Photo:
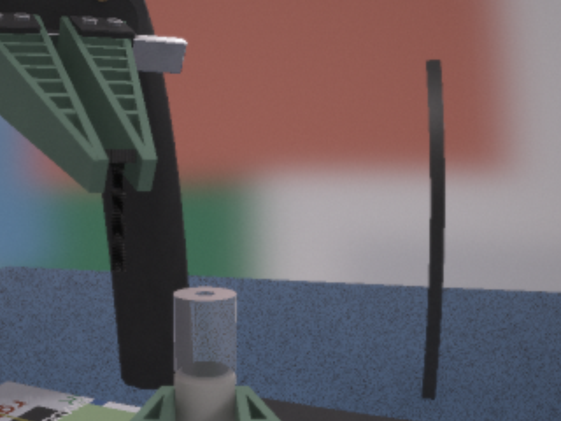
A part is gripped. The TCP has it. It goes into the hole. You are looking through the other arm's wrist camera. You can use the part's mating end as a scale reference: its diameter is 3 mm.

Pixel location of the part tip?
[118, 271]
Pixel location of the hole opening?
[204, 293]
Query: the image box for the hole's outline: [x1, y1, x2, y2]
[194, 291, 214, 295]
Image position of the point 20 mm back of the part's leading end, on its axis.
[117, 171]
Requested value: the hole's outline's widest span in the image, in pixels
20 px
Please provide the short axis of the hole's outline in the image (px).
4 px
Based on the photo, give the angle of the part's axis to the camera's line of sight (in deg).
81°
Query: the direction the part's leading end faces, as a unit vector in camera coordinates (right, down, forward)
[-0.01, 0.99, 0.15]
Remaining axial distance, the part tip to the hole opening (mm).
5 mm
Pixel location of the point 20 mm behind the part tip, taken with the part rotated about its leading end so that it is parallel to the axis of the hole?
[116, 171]
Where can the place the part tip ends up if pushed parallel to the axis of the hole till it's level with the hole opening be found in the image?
[119, 294]
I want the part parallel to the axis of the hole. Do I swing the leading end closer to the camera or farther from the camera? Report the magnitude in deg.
farther, 1°
